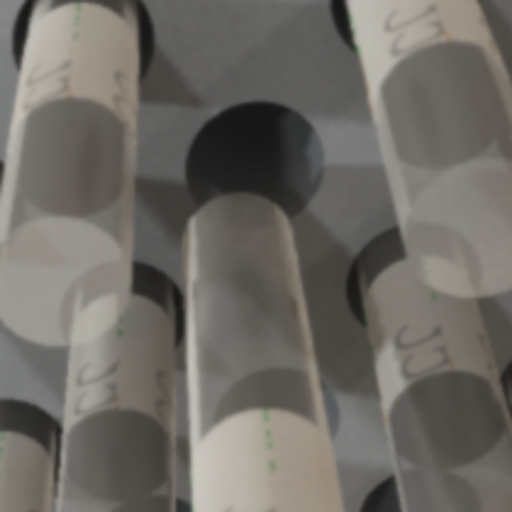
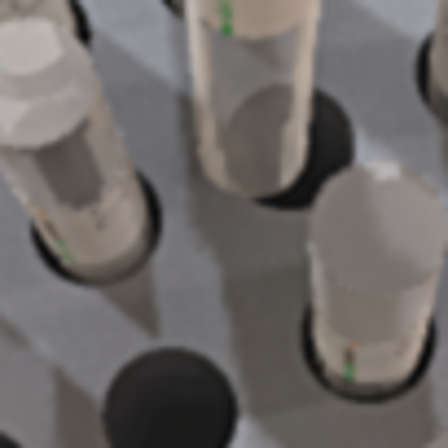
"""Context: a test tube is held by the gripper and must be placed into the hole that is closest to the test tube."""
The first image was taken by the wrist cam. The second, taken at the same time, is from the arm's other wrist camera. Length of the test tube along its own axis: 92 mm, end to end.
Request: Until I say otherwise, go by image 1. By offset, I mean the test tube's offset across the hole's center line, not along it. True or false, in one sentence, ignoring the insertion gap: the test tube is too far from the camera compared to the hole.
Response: True, it is too far from the camera.
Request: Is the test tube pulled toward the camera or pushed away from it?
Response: pushed
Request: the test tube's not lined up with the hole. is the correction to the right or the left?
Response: to the right
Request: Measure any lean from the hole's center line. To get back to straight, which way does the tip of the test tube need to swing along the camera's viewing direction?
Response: Toward the camera
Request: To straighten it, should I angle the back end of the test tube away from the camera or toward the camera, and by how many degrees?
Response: Away from the camera, 4 degrees
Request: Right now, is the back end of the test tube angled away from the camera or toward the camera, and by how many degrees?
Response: Toward the camera, 4 degrees
